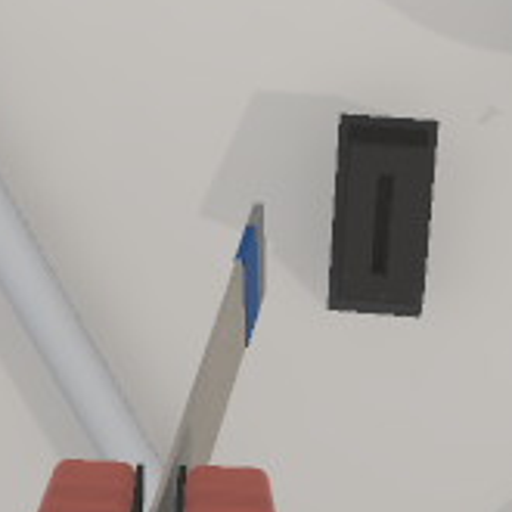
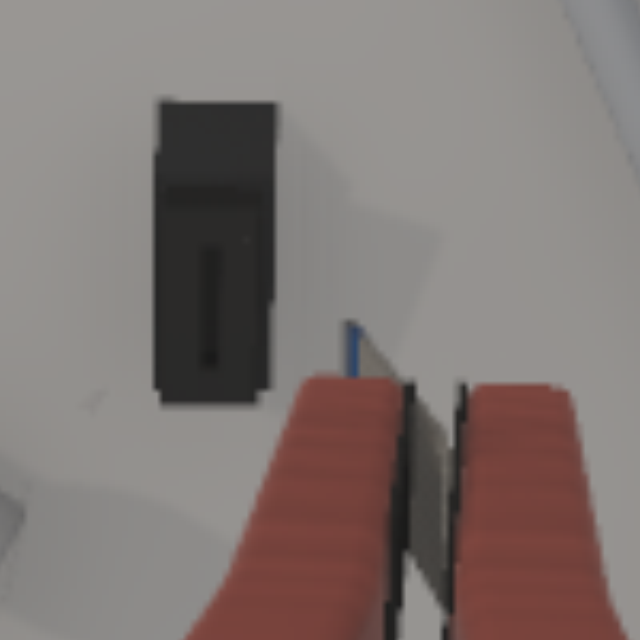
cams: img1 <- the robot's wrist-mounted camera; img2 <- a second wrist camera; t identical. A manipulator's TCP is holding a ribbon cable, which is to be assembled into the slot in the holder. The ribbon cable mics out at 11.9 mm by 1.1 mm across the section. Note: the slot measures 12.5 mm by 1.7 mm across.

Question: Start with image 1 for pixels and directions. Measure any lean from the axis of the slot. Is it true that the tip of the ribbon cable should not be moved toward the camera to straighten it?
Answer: Yes

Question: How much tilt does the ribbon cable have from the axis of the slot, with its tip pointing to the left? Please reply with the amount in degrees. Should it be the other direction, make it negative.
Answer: -5

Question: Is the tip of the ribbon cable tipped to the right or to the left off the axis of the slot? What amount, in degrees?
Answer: 5° right

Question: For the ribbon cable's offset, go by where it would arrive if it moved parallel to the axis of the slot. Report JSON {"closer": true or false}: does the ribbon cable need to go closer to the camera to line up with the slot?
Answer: {"closer": false}

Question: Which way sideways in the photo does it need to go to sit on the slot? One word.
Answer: right

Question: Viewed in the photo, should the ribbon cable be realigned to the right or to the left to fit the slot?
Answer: Right

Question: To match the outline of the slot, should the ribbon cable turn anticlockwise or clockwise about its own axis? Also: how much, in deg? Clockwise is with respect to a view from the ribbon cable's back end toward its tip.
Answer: 2° clockwise

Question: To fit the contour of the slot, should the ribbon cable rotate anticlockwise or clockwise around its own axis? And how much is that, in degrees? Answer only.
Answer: 2° clockwise

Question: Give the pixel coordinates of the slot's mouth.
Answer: [381, 225]

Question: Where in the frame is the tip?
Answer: [259, 247]

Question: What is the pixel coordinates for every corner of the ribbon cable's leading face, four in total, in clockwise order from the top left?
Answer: [253, 202], [263, 203], [266, 289], [256, 288]

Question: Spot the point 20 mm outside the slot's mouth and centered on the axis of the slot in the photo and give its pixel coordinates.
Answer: [378, 296]

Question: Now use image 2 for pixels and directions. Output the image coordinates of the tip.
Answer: [349, 384]

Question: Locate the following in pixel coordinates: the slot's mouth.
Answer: [210, 309]

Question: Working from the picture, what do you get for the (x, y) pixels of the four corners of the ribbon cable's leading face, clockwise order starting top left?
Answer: [342, 319], [354, 318], [357, 450], [345, 451]

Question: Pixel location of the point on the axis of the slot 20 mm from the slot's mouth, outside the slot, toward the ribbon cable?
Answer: [197, 400]

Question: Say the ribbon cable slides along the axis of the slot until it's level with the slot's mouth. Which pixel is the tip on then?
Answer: [348, 326]

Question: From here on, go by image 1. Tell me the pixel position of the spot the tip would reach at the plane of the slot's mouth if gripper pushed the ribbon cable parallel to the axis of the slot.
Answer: [269, 203]
